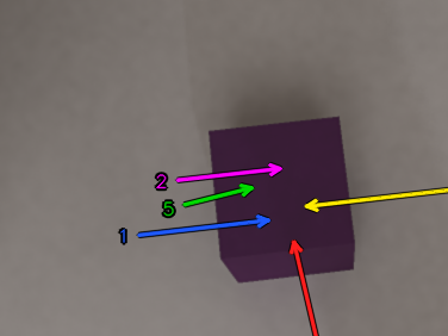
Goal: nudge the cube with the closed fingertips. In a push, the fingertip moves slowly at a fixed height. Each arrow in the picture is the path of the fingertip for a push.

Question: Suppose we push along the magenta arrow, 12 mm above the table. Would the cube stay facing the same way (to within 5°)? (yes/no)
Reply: no
